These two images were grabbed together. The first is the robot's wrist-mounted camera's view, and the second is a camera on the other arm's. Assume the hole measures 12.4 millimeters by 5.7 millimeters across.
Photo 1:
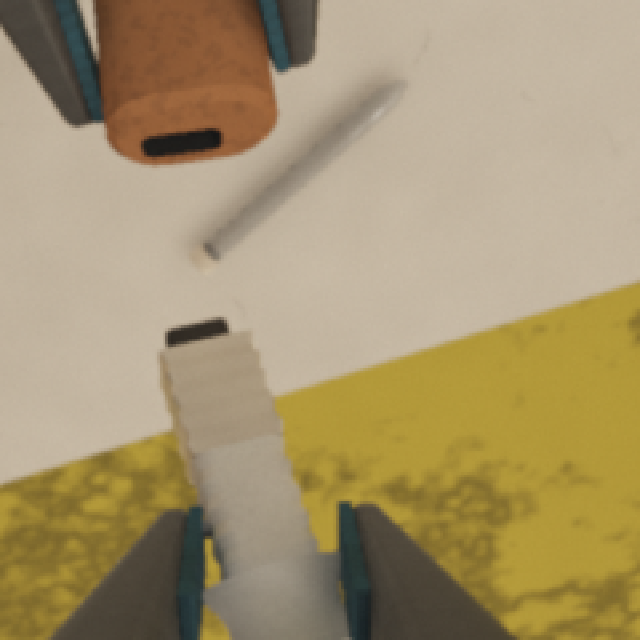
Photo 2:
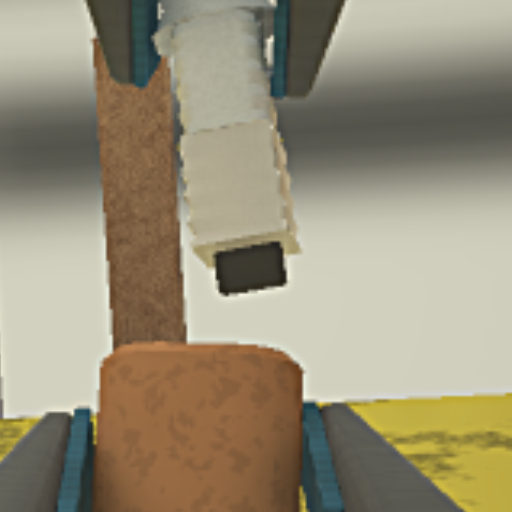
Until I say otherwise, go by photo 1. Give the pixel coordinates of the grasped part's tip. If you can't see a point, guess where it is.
(194, 328)
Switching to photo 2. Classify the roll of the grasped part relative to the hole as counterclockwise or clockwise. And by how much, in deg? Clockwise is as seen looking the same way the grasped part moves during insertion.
Clockwise, 7°
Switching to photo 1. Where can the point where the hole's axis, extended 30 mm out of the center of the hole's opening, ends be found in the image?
(205, 320)
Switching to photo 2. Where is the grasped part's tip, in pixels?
(253, 288)
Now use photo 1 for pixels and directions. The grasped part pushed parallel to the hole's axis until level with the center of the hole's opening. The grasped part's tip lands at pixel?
(183, 234)
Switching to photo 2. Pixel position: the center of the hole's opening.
(217, 360)
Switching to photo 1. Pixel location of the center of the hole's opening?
(182, 143)
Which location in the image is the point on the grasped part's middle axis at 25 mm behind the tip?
(236, 460)
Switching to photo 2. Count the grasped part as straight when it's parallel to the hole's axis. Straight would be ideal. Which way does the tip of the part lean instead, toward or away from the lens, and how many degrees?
Away from the lens, 3°
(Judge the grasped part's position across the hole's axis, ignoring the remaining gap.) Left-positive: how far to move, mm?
4.7 mm
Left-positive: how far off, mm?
-4.7 mm
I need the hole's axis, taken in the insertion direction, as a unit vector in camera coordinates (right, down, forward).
[-0.06, 0.95, -0.32]
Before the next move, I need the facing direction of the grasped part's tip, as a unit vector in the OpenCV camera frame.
[0.11, 0.95, -0.28]
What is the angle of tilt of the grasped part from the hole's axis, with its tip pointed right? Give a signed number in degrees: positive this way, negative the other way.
10
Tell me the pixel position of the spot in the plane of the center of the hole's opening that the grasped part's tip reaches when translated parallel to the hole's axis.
(249, 403)
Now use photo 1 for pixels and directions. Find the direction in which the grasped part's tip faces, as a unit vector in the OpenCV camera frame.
[-0.28, -0.86, 0.43]
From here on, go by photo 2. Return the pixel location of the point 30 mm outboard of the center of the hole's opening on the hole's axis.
(225, 150)
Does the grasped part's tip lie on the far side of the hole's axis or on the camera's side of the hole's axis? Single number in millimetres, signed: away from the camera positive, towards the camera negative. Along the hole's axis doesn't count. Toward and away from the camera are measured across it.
26.7
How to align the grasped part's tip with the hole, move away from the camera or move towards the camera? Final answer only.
Towards
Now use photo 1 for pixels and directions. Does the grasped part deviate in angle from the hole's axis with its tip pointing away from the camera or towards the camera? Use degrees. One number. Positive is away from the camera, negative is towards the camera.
4
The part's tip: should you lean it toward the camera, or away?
toward
